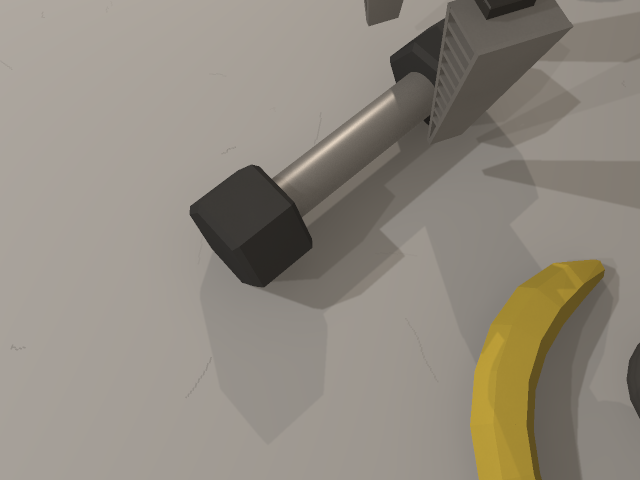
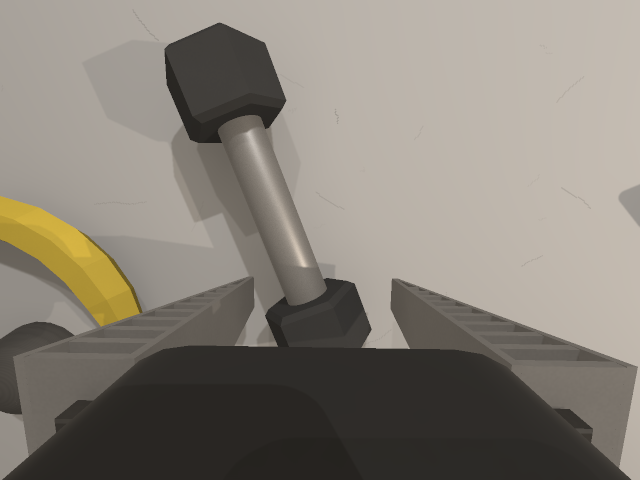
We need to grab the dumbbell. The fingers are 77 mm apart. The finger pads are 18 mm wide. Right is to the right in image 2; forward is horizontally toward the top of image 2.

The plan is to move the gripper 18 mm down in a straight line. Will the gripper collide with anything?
No.
